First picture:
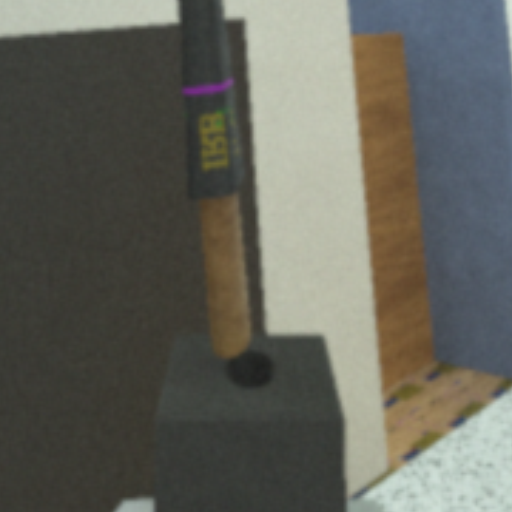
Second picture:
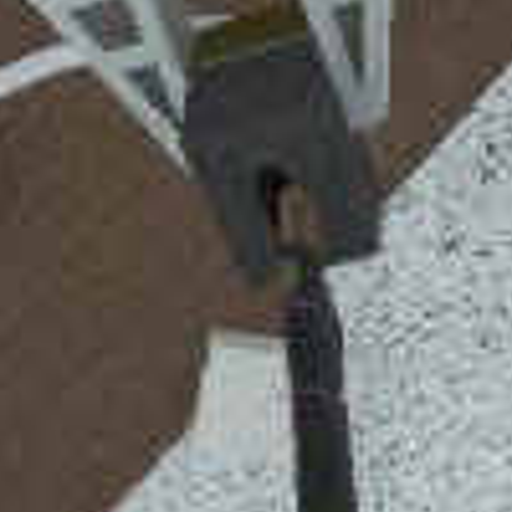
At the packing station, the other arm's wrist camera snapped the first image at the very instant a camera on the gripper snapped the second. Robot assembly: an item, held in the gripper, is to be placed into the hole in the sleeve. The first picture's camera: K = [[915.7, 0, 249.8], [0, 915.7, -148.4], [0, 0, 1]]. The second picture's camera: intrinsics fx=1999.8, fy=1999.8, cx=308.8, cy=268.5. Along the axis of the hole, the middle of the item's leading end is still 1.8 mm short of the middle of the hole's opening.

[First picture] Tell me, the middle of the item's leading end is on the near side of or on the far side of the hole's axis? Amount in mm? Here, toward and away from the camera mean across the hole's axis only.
1 mm to the far side
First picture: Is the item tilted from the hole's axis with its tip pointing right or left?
Right
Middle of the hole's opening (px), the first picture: (250, 368)
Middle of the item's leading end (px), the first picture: (231, 341)
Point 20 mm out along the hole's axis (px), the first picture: (250, 134)
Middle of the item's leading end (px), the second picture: (299, 217)
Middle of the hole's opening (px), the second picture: (280, 202)
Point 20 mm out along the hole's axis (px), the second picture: (272, 324)
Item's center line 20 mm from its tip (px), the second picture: (311, 333)
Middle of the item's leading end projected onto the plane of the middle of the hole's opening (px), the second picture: (300, 207)
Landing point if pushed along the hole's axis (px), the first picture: (231, 363)
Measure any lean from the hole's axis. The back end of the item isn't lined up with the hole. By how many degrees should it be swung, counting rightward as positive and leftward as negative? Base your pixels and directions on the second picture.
-5°
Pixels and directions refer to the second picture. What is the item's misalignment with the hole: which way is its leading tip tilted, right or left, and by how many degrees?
Left, 5 degrees
